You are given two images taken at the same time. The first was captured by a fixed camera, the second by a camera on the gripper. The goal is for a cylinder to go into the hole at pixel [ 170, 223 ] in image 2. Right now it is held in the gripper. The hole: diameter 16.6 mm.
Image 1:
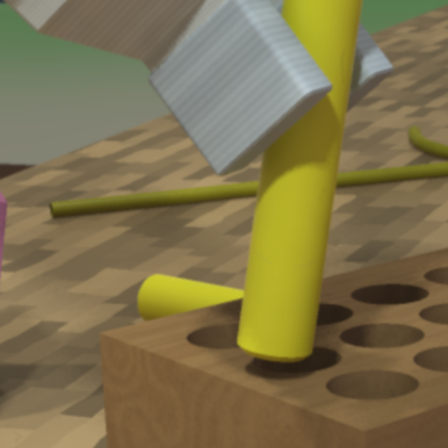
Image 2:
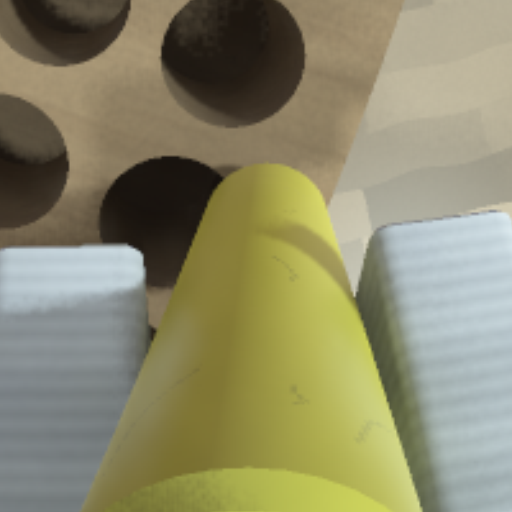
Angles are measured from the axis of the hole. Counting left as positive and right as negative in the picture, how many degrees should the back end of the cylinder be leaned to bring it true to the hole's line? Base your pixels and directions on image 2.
-6°

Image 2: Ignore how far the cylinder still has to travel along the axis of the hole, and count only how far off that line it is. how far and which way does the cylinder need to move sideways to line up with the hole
10.5 mm left

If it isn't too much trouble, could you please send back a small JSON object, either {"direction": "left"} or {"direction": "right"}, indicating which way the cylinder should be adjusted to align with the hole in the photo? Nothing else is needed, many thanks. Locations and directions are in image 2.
{"direction": "left"}

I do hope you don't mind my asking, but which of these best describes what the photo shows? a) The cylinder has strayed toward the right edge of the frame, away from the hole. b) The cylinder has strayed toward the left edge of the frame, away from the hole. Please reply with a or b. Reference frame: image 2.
a

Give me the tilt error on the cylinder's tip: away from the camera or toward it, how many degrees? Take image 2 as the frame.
Away from the camera, 9°

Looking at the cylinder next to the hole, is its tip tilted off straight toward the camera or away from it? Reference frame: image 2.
Its tip is tilted off away from the camera.

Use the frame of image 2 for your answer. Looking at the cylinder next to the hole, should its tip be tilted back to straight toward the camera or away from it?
Its tip should be tilted back toward the camera.
